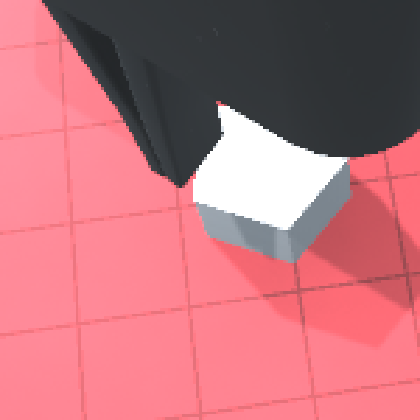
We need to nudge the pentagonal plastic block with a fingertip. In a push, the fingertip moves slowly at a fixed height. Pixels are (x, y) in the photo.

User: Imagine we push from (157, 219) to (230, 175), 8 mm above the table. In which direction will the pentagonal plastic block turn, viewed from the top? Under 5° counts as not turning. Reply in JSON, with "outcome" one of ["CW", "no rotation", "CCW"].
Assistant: {"outcome": "CW"}
